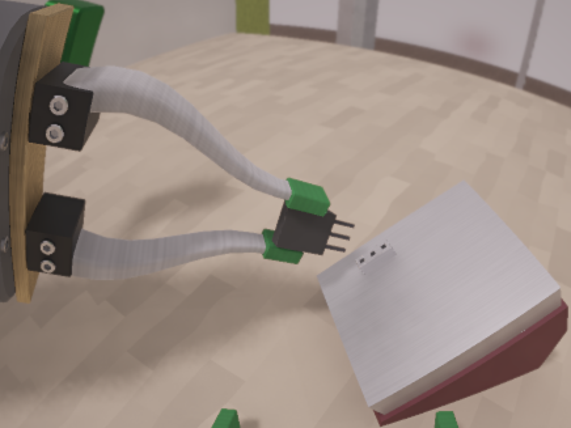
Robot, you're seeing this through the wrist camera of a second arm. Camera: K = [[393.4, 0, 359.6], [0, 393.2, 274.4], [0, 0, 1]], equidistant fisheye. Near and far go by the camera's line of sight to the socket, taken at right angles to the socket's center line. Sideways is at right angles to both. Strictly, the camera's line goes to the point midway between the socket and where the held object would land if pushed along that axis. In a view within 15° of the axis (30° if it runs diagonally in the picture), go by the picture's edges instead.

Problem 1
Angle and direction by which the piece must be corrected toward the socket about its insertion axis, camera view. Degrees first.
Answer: 19.1° clockwise
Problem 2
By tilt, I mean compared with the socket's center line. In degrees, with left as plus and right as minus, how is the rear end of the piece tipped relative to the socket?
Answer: +31.3°
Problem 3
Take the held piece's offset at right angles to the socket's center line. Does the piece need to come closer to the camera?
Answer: Yes.
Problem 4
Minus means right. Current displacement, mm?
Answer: 3.4 mm
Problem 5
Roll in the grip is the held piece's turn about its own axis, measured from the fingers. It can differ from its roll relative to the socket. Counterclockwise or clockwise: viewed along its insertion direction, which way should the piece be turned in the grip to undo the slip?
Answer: It should be turned clockwise in the grip.
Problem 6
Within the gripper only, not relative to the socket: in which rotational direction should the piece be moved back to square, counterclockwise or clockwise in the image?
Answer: Clockwise
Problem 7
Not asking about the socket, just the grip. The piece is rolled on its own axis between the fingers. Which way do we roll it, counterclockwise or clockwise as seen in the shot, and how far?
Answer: Clockwise, 19.1°
